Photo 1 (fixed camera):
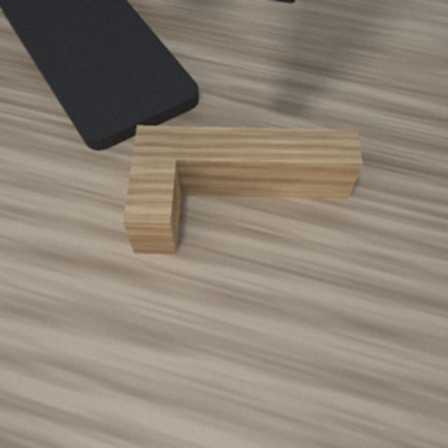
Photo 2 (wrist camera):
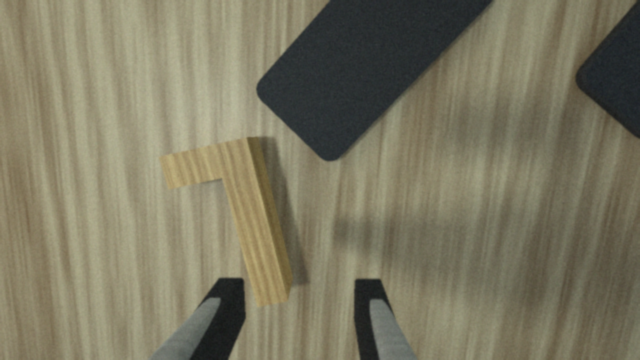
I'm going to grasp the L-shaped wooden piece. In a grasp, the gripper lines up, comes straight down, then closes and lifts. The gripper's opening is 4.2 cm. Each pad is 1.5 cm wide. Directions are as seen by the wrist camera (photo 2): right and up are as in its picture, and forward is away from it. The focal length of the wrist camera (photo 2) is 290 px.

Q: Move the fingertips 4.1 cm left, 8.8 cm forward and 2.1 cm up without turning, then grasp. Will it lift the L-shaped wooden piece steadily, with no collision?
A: Yes.
